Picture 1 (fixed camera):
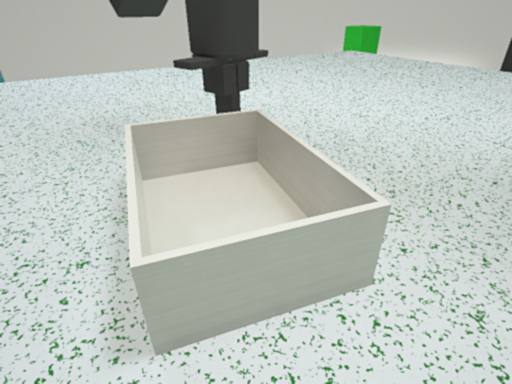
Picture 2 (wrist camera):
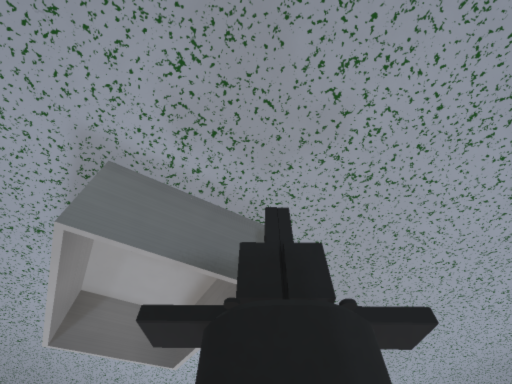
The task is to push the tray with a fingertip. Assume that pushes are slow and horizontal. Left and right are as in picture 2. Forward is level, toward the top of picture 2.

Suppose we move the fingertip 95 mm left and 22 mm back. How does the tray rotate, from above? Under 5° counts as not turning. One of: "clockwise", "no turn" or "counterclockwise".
counterclockwise
